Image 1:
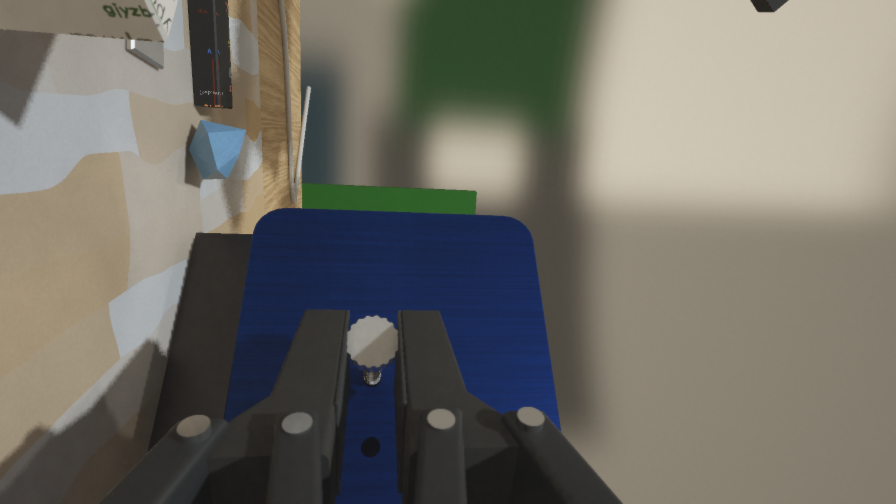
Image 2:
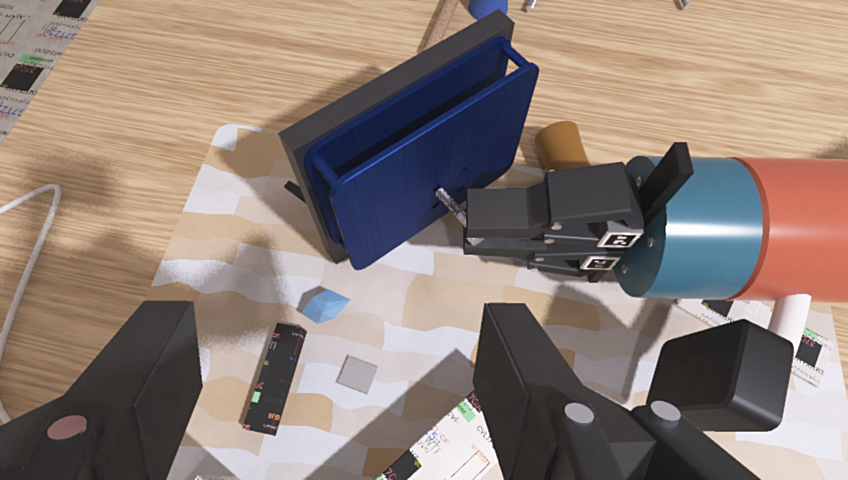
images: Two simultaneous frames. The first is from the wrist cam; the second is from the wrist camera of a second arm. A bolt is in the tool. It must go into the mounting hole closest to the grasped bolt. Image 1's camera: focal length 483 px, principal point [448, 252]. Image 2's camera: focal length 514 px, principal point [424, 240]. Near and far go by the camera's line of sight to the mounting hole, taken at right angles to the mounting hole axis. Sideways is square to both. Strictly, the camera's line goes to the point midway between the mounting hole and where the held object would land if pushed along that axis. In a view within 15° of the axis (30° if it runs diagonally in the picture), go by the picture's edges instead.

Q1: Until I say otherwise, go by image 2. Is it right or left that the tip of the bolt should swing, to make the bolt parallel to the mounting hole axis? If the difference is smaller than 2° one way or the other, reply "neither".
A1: neither

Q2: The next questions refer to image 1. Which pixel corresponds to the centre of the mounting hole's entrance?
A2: [372, 378]

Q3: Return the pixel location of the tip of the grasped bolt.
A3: [372, 376]

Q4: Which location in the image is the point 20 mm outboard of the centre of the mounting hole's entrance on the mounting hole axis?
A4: [372, 359]

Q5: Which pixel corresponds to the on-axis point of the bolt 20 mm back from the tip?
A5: [372, 358]

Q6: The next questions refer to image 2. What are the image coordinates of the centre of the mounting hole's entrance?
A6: [436, 188]

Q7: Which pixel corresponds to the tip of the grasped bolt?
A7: [439, 191]

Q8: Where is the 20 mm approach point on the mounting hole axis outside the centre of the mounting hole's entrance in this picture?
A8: [460, 214]

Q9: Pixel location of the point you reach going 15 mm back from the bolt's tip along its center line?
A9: [456, 210]

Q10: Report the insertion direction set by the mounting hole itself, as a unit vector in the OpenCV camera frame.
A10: [-0.61, -0.72, 0.34]

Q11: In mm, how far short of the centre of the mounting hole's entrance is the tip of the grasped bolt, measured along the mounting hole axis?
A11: 2.3 mm

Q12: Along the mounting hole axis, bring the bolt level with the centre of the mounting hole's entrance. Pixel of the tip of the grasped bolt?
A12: [436, 188]

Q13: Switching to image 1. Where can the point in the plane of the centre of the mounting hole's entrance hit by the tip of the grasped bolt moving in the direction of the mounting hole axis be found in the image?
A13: [372, 378]
